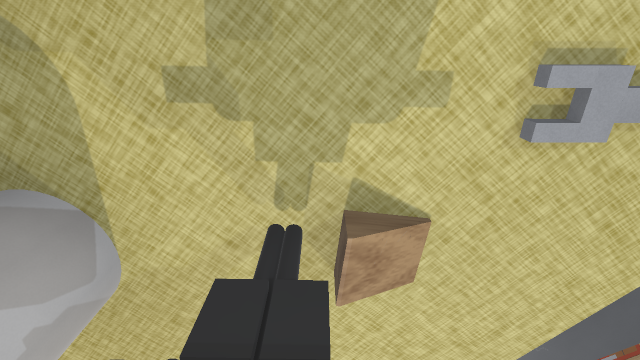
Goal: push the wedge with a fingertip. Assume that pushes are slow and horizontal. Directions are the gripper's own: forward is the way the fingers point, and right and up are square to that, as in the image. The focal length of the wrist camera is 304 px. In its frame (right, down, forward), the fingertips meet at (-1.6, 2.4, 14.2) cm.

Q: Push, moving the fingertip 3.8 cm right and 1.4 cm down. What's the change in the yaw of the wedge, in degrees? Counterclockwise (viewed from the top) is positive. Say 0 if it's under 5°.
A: 0
